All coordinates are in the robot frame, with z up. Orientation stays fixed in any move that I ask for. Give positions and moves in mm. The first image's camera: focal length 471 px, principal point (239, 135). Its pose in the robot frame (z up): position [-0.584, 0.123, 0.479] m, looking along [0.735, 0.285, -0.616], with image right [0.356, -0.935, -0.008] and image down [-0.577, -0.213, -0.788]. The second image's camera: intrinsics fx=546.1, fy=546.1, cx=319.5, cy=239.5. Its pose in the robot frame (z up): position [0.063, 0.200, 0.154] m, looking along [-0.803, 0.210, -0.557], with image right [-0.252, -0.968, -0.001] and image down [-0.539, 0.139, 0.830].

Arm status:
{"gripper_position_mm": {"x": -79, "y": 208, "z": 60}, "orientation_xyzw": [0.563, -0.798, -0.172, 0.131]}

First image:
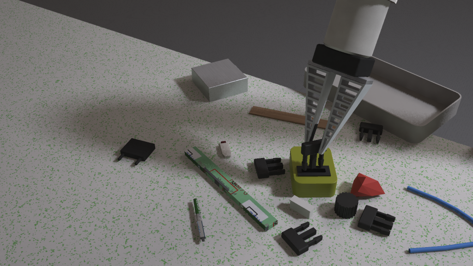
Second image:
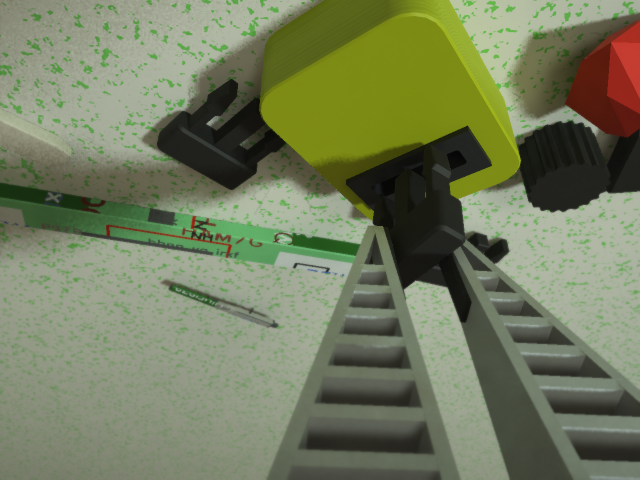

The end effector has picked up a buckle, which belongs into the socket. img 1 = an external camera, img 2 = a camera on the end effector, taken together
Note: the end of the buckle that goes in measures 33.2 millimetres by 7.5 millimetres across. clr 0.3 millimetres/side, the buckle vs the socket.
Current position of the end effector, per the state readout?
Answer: {"x": -79, "y": 208, "z": 60}

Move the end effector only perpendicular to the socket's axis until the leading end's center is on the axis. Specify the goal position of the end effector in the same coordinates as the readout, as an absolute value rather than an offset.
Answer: {"x": -81, "y": 205, "z": 60}

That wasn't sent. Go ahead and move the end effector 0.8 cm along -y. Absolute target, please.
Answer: {"x": -79, "y": 200, "z": 60}
